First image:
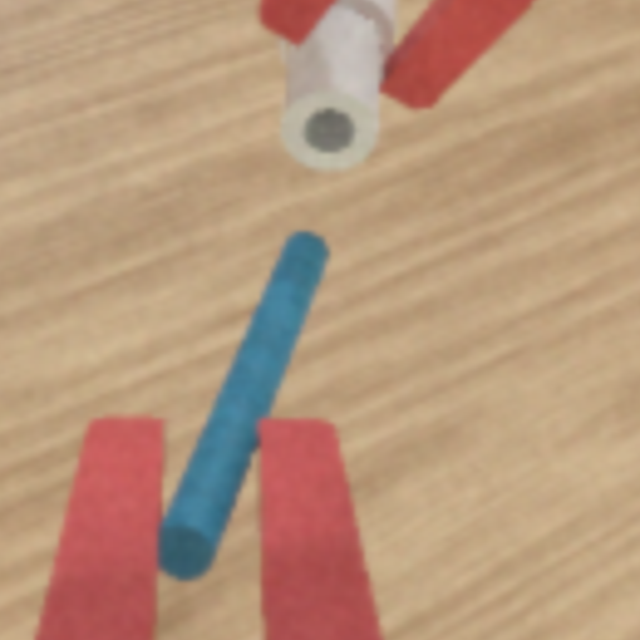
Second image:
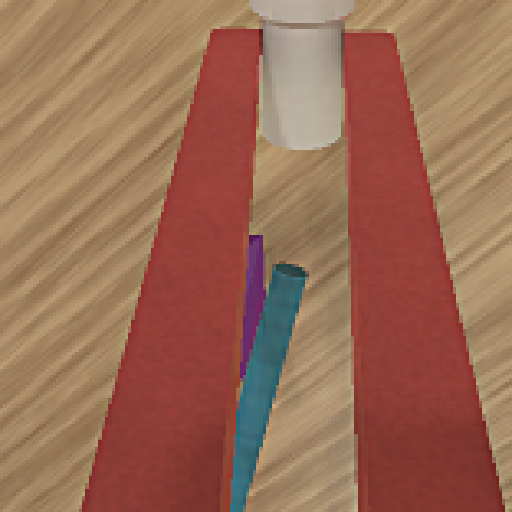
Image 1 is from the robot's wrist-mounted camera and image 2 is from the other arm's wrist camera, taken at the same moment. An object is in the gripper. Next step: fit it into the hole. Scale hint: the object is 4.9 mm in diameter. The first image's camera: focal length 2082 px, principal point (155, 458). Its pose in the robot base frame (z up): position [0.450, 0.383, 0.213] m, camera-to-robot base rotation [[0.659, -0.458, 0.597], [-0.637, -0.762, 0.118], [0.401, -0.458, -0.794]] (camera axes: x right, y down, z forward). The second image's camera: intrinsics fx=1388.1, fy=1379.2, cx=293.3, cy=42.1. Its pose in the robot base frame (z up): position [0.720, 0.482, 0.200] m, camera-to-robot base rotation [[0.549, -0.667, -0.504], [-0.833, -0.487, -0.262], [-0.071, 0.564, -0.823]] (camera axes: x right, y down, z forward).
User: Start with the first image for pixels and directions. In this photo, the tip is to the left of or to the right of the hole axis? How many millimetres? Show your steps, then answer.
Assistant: Tip at (305, 253), hole at (329, 131)
Gap along the axis ≈ 22.2 mm
Pushed straight in, it lands at (315, 130)
Its miss has a component of 13.5 px to the left
Scale that way ≈ 8.98 px/mm
Offset = 13.5 / 8.98 = 1.5 mm
=> left, 1.5 mm
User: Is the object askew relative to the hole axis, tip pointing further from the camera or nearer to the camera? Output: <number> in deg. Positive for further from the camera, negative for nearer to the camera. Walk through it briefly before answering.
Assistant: Tip at (305, 253)
50 mm back along its center line: (217, 467)
If it were straight, that would be at (276, 609)
The difference has a component of 116.0 px nearer to the camera
At about 8.17 px/mm, that's 116.0 / 8.17 = 14.2 mm
Its tail end leans asin(14.2 / 50) = 16° that way, so its tip points further from the camera
=> 16
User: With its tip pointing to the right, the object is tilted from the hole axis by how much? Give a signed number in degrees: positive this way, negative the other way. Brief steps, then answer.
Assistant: Tip at (305, 253)
50 mm back along its center line: (217, 467)
If it were straight, that would be at (276, 609)
The difference has a component of 67.8 px to the left
At about 11.78 px/mm, that's 67.8 / 11.78 = 5.8 mm
Its tail end leans asin(5.8 / 50) = 7° that way, so its tip points to the right
=> 7
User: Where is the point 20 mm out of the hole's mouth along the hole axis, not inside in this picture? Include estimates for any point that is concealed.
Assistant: (321, 241)
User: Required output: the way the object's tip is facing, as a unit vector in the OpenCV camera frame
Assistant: [0.21, -0.44, 0.87]
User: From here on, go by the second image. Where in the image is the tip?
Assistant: (291, 270)
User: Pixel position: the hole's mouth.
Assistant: (301, 131)
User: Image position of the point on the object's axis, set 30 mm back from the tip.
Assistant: (240, 460)
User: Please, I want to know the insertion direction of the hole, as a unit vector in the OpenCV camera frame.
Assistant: [0.01, -0.93, -0.38]
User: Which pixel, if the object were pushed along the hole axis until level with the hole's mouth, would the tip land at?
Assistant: (292, 129)
